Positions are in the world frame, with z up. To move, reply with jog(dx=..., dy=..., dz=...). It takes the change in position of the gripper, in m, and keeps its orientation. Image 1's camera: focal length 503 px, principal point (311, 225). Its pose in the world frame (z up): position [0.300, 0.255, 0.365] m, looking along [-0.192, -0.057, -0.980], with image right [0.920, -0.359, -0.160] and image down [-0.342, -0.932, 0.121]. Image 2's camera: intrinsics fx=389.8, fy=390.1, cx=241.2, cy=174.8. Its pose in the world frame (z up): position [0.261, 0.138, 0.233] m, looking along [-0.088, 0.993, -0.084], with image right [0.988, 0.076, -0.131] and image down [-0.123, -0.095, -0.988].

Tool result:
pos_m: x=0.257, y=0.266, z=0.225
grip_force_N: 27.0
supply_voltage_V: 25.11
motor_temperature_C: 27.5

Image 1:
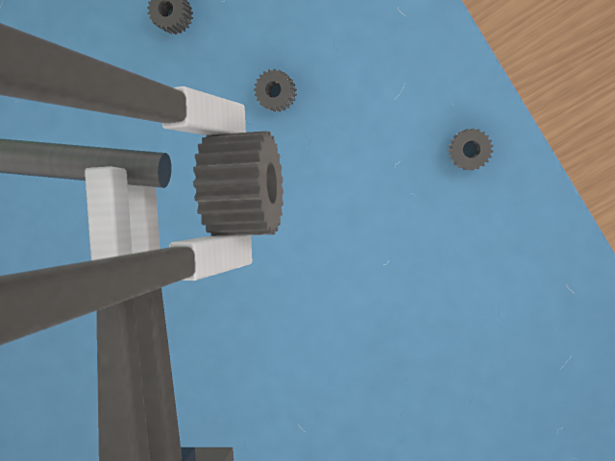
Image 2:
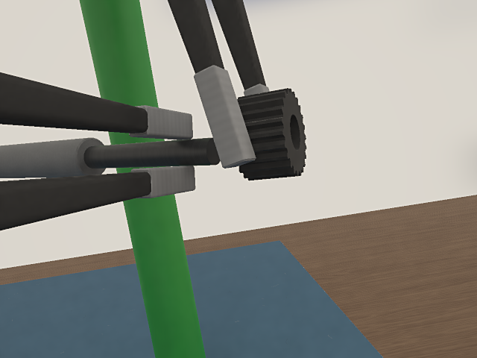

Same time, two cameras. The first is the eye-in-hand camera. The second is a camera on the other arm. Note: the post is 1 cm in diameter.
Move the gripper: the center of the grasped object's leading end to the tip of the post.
jog(dx=-0.013, dy=0.009, dz=-0.003)

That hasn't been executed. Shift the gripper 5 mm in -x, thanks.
jog(dx=-0.005, dy=0.000, dz=0.000)
